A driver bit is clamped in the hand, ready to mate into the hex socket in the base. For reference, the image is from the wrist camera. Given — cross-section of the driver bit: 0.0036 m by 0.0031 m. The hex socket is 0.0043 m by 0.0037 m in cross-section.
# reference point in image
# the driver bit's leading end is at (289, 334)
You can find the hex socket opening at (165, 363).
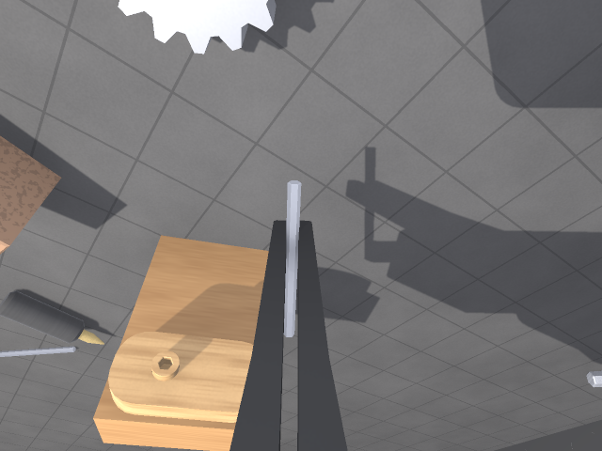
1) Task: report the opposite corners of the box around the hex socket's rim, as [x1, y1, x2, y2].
[158, 357, 172, 369]
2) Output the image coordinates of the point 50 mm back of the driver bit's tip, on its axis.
(294, 196)
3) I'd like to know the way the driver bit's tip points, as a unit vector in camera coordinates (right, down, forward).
[-0.03, 0.87, 0.50]
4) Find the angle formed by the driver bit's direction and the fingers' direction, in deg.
104°
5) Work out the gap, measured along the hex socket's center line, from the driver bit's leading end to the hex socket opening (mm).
7.0 mm
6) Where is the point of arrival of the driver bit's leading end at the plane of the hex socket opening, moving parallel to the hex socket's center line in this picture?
(285, 345)
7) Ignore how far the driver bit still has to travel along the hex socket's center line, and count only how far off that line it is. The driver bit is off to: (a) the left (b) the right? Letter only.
b
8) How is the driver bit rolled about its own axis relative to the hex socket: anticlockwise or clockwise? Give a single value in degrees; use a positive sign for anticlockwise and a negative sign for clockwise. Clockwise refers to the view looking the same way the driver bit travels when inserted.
0
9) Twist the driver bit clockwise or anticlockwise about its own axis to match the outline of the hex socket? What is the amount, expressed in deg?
0°
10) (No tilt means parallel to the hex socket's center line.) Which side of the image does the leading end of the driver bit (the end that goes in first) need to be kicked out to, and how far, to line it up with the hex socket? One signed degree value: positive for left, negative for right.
10°
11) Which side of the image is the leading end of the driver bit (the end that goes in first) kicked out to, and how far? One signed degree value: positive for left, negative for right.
-10°
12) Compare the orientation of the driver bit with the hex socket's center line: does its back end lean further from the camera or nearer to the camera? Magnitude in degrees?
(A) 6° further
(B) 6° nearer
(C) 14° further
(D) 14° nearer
C
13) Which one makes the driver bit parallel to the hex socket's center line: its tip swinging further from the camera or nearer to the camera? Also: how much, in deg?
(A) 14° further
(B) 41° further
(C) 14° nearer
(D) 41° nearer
A
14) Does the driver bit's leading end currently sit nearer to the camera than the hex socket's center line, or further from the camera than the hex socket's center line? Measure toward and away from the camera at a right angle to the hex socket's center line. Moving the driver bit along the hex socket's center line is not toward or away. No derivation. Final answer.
Further
